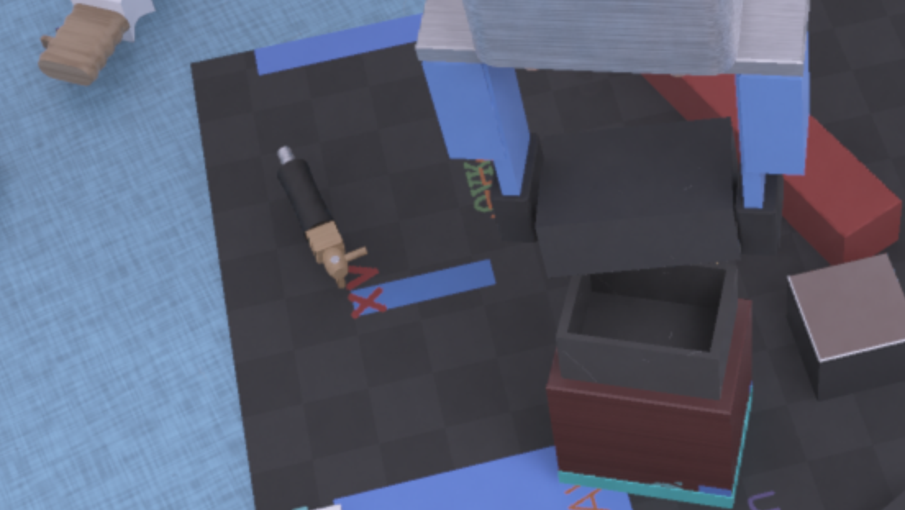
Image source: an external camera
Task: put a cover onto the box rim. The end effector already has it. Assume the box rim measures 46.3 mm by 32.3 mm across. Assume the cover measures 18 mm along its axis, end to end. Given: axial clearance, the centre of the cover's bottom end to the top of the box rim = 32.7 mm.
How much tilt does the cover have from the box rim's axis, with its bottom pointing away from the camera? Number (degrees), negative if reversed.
-12
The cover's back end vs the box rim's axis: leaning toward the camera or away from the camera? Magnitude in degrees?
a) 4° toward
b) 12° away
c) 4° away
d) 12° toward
b
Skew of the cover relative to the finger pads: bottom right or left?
right
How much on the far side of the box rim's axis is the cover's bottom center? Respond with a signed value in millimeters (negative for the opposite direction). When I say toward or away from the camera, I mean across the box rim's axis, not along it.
3.4
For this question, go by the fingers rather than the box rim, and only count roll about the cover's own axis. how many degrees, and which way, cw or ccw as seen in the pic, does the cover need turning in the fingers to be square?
6° cw
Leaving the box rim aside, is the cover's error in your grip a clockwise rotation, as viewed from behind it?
No
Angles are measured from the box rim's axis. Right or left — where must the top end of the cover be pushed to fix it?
It must be pushed to the right.
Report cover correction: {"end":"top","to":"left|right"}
{"end":"top","to":"right"}
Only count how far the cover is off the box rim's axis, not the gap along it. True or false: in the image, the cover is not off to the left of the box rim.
True
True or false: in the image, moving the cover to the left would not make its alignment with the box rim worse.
True
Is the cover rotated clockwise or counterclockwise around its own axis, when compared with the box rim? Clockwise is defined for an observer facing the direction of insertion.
counterclockwise
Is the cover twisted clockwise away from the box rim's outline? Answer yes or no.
No
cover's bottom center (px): (645, 221)
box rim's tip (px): (647, 300)
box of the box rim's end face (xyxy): [555, 244, 737, 359]
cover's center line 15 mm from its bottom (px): (637, 180)
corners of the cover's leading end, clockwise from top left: (555, 185), (738, 167), (741, 260), (547, 278)
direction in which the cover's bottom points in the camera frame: [0.16, 0.76, 0.63]
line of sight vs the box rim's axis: 35°
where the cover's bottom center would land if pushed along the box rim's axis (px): (650, 290)
